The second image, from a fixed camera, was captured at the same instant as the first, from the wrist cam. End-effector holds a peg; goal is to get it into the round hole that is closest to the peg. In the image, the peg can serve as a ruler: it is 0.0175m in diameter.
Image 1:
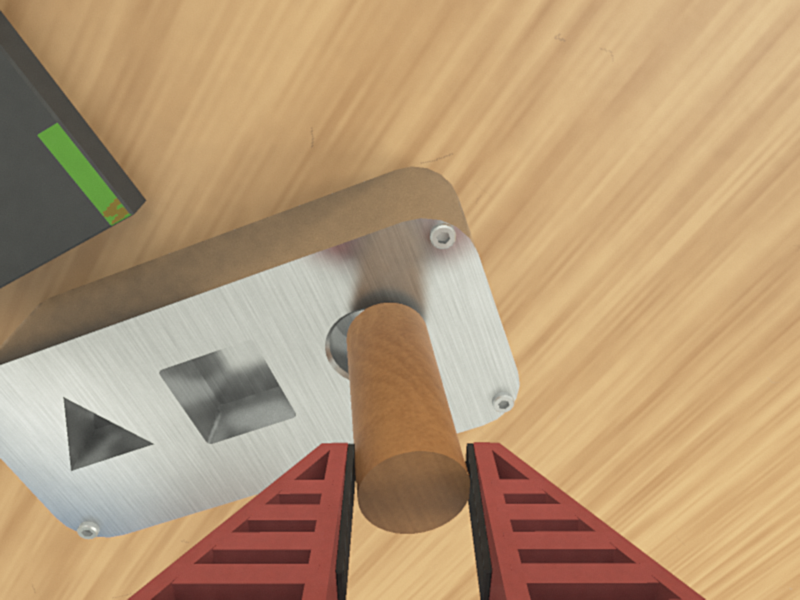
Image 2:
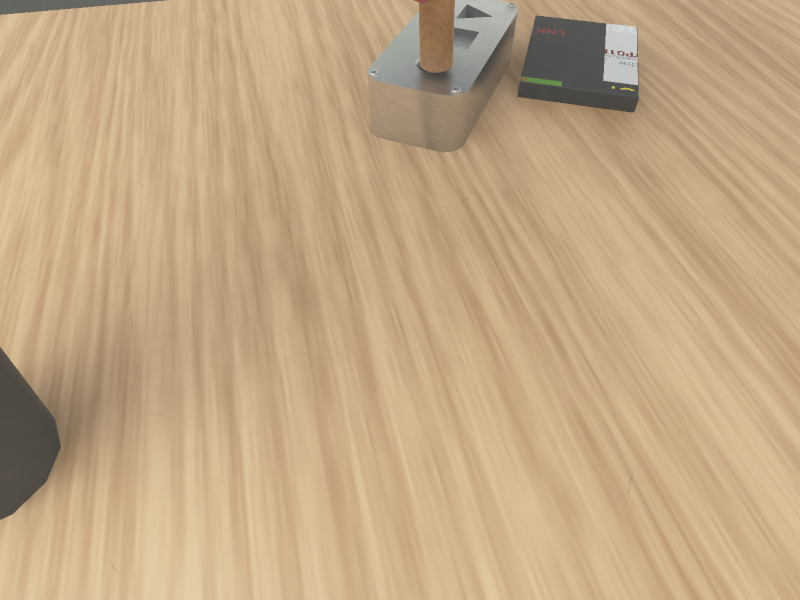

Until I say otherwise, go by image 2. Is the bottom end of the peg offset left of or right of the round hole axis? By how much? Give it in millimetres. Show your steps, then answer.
Tip at (436, 63), round hole at (434, 63)
Gap along the axis ≈ 3.1 mm
Pushed straight in, it lands at (435, 69)
Its miss has a component of 2.2 px right
Scale that way ≈ 1.87 px/mm
Offset = 2.2 / 1.87 = 1.2 mm
Final answer: 1.2 mm right
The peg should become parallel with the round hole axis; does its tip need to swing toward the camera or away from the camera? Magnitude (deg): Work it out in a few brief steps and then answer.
If it were straight, the peg would be seen about 63° from end-on
It's seen about 60° from end-on
Its rear end leans 63 - 60 = 3° toward the camera, so its tip points away from the camera
Final answer: 3° toward
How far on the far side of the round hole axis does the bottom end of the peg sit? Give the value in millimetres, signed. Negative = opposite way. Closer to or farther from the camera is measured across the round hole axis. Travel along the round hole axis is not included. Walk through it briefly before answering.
Image 2: tip at (436, 63), round hole at (434, 63)
Image 1: tip at (387, 338), round hole at (370, 347)
Let g be the gap along the axis, d the offset away from image 2's camera, and s the offset to the right in image 2
s ≈ 1.2 mm
In image 2 it looks 0.2 mm out along the axis: 0.89 g + 0.45 d = 0.2
In image 1 it looks 3.6 mm across the axis (right is positive): -0.78 d - 0.63 s = 3.6
Solving: g = 3.0 mm, d = -5.6 mm
Final answer: -5.6
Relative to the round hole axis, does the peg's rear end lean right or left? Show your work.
Tip at (436, 63)
30 mm back along its center line: (436, 6)
If it were straight, that would be at (439, 4)
The difference has a component of 2.7 px left
At about 2.05 px/mm, that's 2.7 / 2.05 = 1.3 mm
Its rear end leans asin(1.3 / 30) = 2° that way, so its tip points right
Final answer: Left
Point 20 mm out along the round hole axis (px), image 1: (370, 405)
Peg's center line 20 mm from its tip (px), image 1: (397, 396)
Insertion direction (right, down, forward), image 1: [-0.04, -0.49, 0.87]
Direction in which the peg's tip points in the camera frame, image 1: [-0.11, -0.49, 0.87]
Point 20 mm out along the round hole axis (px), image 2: (436, 26)
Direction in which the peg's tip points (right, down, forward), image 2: [0.04, 0.63, 0.78]
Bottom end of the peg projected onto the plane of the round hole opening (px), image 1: (387, 330)
